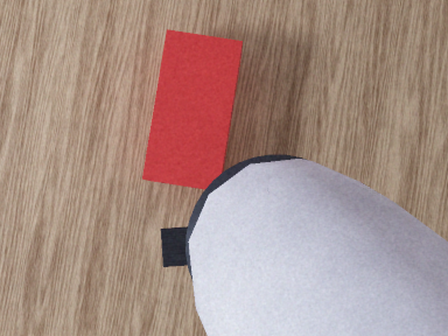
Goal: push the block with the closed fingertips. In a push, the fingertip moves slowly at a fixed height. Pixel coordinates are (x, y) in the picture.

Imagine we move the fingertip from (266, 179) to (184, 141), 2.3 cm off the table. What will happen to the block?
It slides, and turns clockwise by about 35° (seen from above).
